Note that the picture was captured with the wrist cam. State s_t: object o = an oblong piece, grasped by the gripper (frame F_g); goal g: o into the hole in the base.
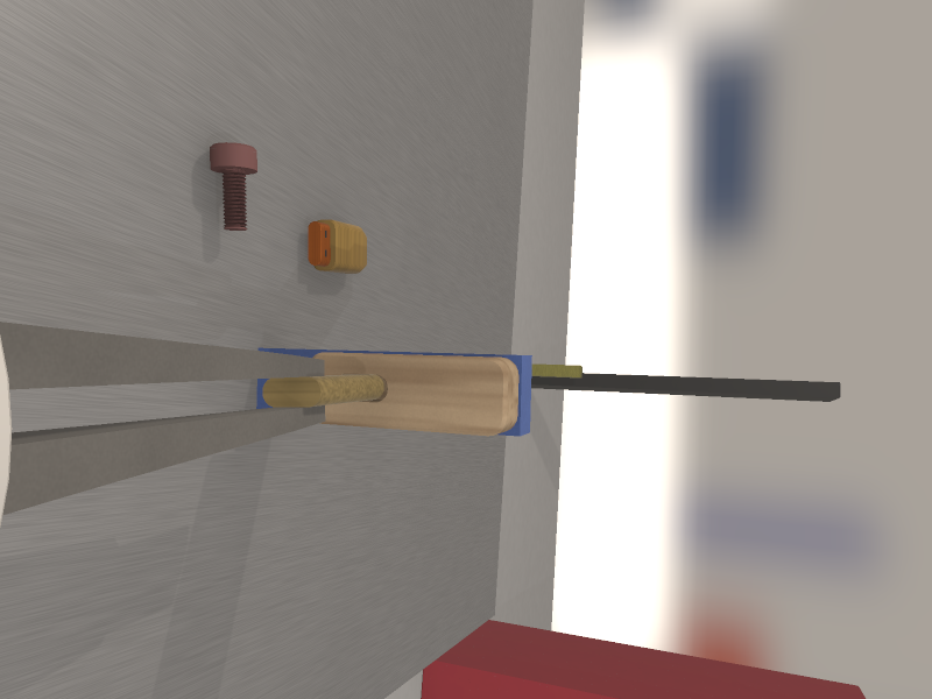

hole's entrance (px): (360, 387)
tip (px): (358, 387)
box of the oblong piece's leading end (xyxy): [333, 374, 383, 399]
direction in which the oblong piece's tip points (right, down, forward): [0.36, 0.01, 0.93]
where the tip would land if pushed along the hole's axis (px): (365, 386)
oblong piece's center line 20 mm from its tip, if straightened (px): (323, 389)
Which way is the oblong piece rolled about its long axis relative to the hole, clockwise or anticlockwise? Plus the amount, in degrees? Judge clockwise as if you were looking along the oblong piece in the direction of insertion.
3° anticlockwise
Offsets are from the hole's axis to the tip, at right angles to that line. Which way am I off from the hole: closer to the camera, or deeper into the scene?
Closer to the camera.
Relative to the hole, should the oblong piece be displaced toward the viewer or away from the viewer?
Away from the viewer
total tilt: 0°
